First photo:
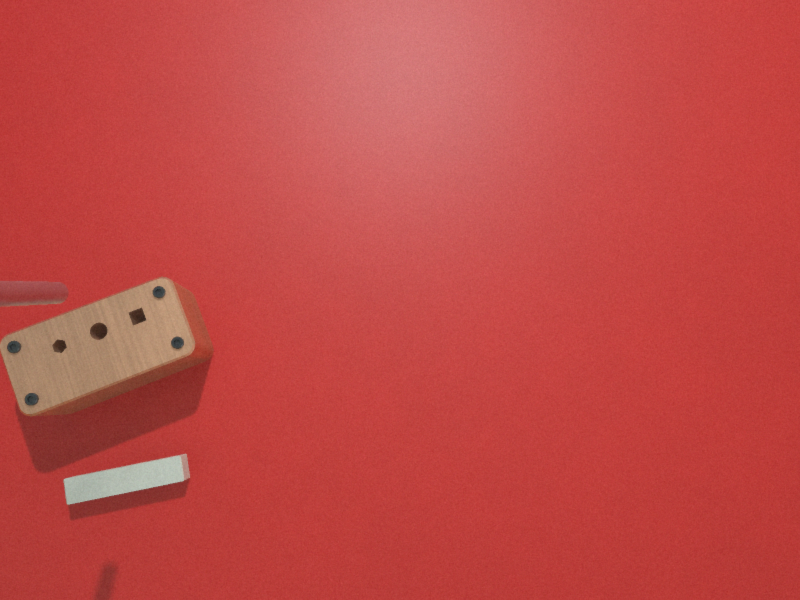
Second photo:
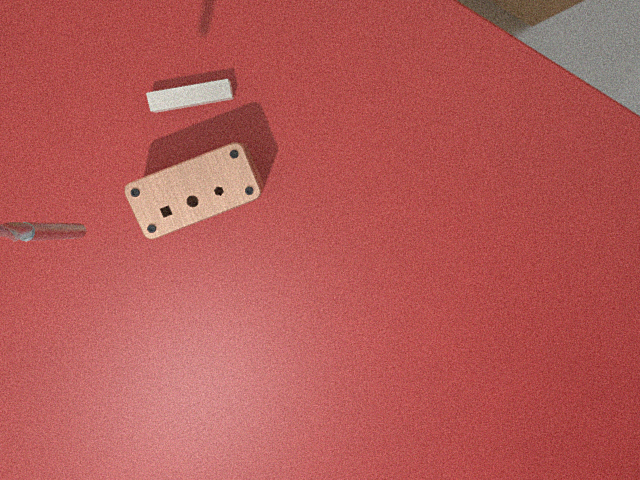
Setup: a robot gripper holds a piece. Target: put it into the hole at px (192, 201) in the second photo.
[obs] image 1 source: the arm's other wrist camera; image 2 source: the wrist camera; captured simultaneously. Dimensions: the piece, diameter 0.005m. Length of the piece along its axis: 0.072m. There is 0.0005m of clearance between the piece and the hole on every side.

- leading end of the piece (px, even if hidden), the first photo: (58, 292)
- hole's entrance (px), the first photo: (98, 331)
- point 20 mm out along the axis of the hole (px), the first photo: (74, 325)
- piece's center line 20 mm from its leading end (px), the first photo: (15, 293)
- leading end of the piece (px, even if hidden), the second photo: (79, 230)
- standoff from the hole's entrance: 80.6 mm
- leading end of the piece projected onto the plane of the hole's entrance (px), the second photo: (148, 203)
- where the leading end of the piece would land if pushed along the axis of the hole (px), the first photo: (160, 327)
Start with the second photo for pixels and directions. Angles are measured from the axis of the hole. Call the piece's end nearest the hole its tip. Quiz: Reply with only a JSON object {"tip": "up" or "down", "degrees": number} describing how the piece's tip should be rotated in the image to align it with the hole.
{"tip": "up", "degrees": 9}
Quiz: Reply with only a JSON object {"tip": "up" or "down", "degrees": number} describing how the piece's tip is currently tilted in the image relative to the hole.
{"tip": "down", "degrees": 9}
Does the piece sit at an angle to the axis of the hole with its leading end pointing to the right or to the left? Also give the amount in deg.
0 deg
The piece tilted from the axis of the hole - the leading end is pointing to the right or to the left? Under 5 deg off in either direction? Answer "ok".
ok
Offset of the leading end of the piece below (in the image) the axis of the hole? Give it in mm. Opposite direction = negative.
0.9
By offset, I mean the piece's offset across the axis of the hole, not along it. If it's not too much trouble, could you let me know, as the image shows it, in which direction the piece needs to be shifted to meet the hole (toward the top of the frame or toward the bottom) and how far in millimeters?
Toward the top of the frame, 0.9 mm
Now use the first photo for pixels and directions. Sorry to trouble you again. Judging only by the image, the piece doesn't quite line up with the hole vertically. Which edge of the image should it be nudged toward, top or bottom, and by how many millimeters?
Bottom, 7.1 mm
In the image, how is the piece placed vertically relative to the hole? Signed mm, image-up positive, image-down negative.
+7.1 mm
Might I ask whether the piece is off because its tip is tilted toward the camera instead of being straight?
No
